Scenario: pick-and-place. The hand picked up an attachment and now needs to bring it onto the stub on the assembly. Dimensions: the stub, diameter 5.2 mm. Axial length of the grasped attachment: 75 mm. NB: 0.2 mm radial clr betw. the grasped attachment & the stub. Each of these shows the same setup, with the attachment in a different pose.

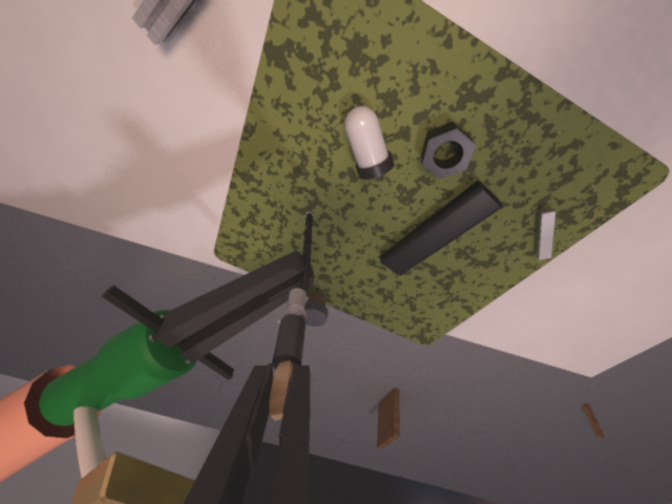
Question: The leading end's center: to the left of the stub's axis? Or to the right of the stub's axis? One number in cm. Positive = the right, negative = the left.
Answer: -0.39

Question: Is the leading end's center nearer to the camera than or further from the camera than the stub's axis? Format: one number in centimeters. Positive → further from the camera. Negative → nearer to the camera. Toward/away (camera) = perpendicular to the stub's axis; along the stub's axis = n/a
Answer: -0.09
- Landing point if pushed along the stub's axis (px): (298, 291)

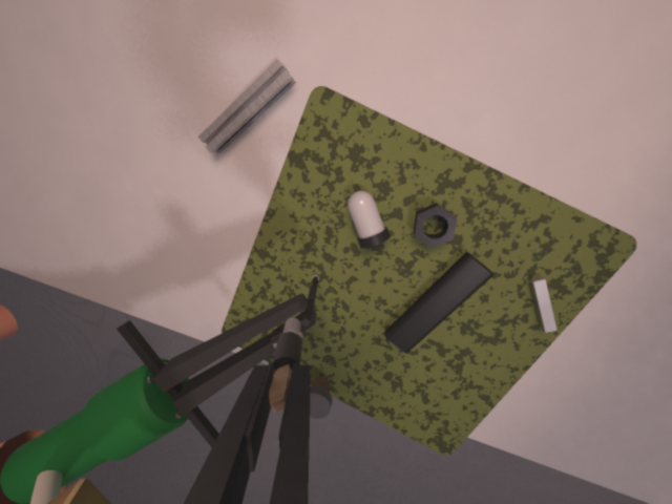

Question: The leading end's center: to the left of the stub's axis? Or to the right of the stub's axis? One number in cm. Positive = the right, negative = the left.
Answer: -0.78
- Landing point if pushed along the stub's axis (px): (294, 322)
